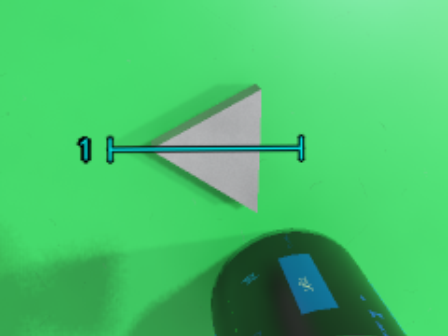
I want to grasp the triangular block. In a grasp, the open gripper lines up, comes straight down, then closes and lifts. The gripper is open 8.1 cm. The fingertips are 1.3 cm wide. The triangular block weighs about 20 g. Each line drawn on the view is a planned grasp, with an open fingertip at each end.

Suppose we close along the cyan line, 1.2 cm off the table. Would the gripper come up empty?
No.
